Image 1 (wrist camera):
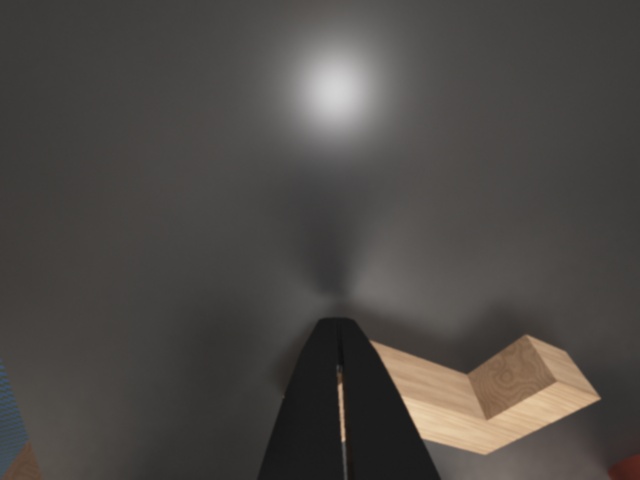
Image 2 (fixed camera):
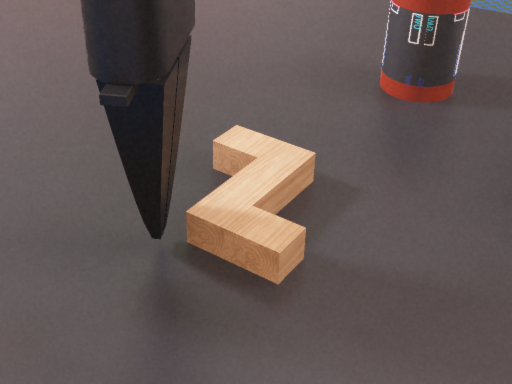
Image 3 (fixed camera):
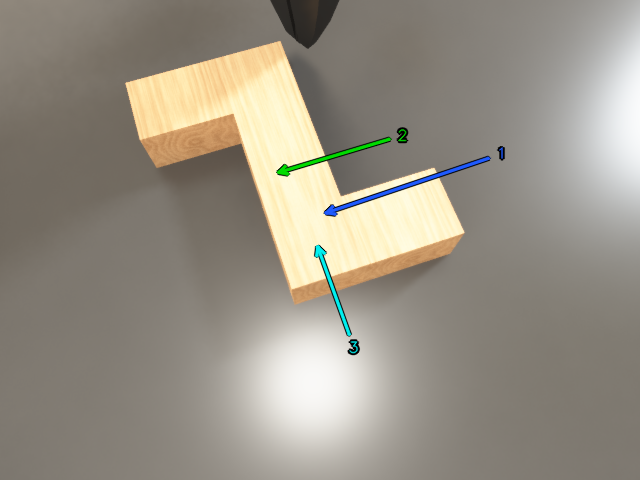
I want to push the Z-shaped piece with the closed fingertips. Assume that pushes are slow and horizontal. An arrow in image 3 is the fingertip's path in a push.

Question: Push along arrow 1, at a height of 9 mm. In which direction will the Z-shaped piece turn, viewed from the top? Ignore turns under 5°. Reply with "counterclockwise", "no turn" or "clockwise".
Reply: clockwise
